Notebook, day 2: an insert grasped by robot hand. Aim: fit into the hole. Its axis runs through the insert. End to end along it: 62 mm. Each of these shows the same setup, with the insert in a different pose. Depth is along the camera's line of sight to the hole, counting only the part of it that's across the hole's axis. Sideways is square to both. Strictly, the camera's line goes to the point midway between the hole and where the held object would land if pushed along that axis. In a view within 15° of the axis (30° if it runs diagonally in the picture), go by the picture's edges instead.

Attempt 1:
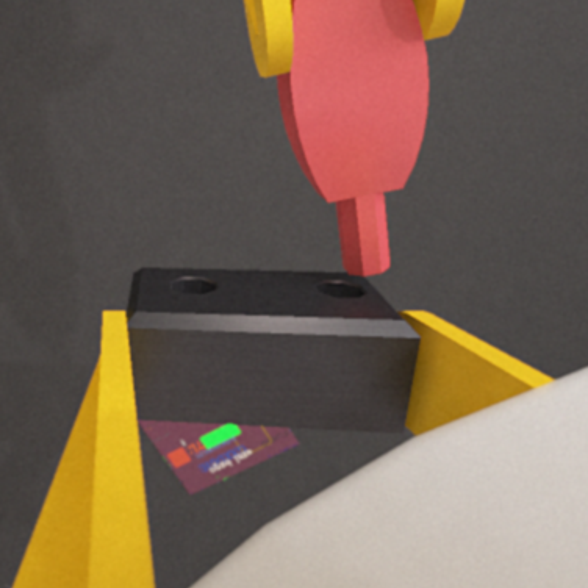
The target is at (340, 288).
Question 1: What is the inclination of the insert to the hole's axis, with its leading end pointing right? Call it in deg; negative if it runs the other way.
12
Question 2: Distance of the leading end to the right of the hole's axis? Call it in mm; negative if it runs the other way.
4.7
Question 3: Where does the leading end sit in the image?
(366, 268)

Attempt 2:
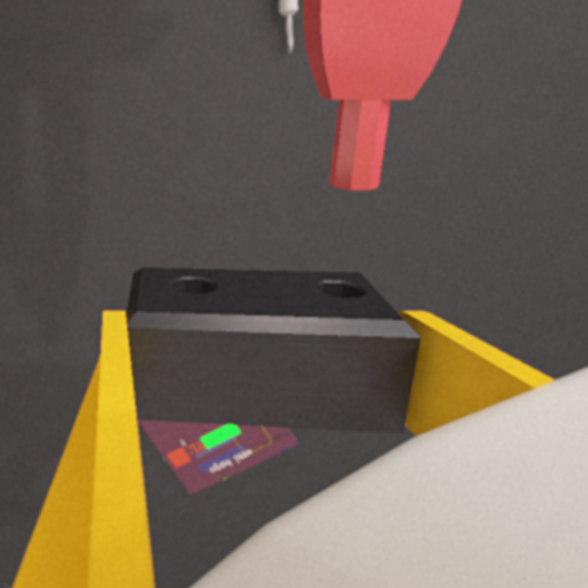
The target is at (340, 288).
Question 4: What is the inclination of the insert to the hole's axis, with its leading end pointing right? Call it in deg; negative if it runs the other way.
0
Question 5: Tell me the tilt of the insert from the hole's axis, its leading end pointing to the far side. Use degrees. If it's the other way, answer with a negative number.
0
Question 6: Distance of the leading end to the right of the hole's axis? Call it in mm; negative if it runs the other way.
0.0
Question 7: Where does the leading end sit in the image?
(353, 186)

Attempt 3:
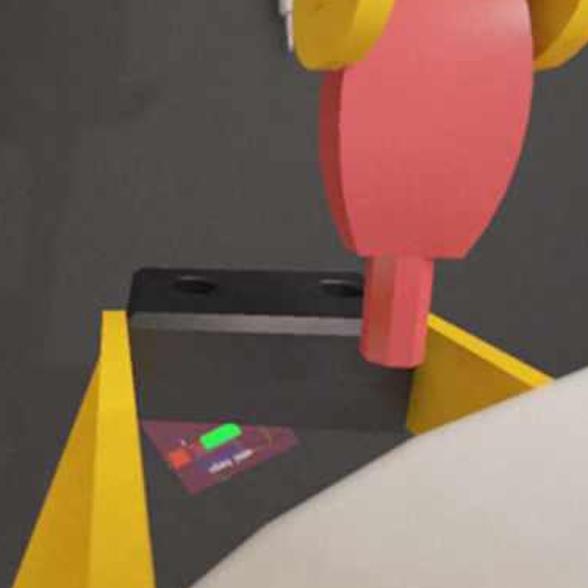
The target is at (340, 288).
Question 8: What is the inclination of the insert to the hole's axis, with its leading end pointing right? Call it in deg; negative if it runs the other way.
3
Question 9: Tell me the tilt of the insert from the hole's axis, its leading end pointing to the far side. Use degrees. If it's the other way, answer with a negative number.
-7
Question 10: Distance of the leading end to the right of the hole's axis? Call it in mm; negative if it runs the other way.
10.3
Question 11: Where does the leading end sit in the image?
(390, 357)

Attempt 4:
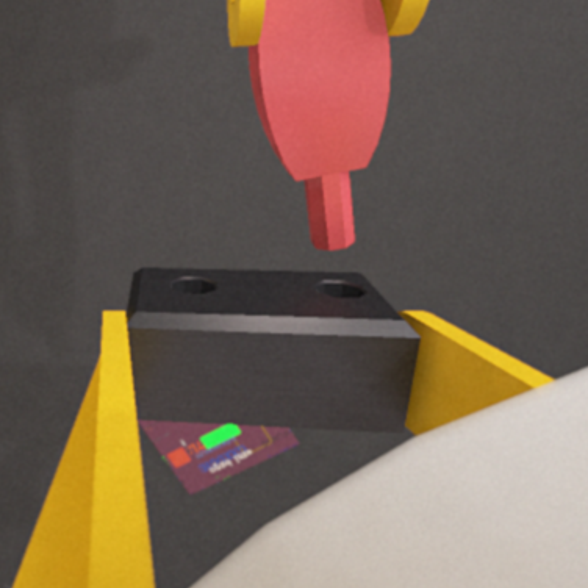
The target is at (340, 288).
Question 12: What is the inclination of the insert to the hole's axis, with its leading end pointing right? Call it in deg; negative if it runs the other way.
11
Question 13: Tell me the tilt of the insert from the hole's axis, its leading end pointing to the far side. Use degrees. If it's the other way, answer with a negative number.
7
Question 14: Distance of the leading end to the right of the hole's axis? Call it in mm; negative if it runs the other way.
-2.8
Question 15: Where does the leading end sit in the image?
(332, 243)

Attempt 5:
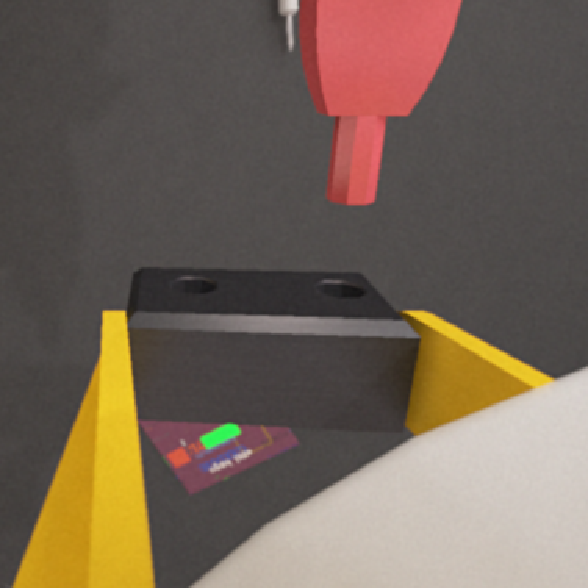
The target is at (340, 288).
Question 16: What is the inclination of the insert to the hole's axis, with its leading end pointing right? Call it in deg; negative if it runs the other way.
0
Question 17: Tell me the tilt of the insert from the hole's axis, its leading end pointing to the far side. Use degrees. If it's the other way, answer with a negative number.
0
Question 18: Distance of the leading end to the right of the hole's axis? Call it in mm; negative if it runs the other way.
-0.4
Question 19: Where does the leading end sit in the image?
(349, 200)
